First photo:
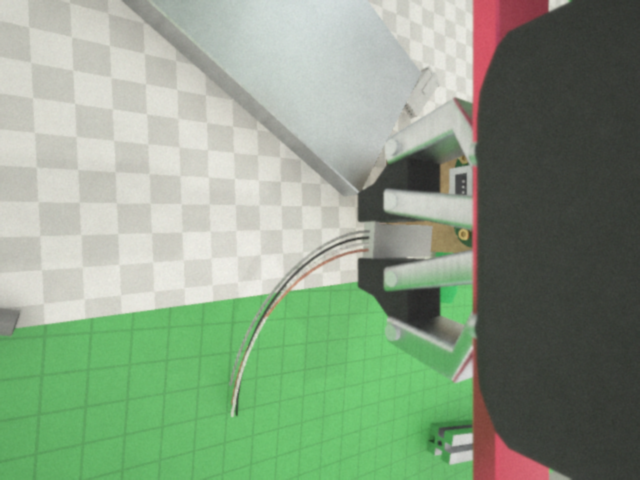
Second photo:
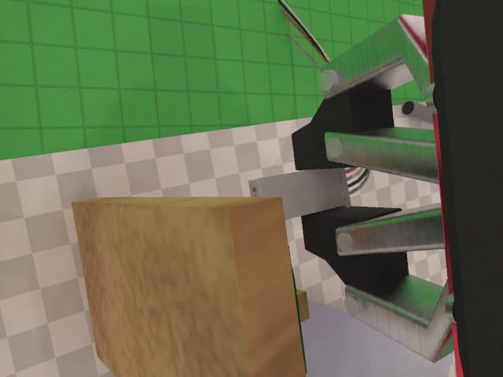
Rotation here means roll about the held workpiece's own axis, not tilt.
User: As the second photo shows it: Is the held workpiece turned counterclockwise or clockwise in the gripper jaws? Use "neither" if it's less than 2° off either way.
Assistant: counterclockwise
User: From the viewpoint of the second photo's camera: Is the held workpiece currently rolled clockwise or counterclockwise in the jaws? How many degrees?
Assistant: counterclockwise, 5°
